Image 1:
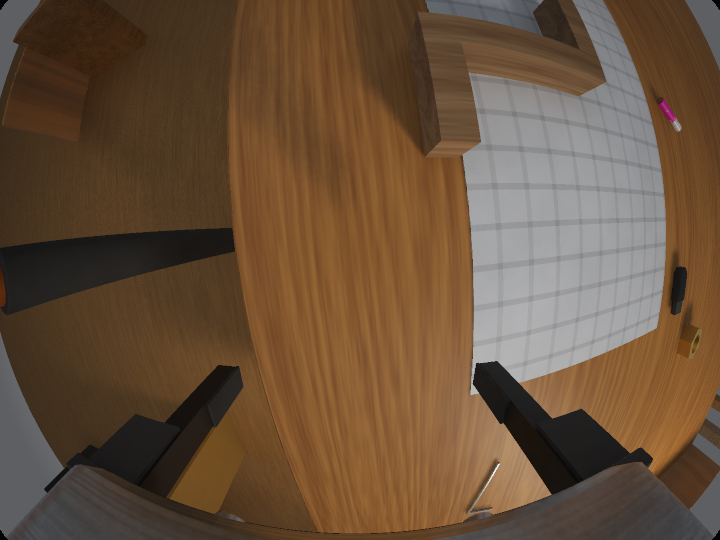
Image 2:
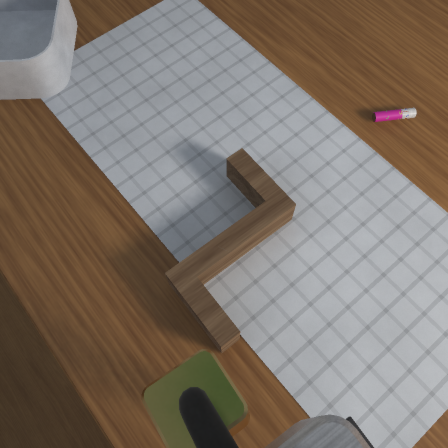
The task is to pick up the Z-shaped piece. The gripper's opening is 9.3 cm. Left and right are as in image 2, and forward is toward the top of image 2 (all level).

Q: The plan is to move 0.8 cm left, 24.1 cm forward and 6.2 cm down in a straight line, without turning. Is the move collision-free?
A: No.
